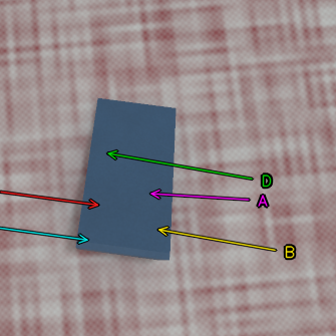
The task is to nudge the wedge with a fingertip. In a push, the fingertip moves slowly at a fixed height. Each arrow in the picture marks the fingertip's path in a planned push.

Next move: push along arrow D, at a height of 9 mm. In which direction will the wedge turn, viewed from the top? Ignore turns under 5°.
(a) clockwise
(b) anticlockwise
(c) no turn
b
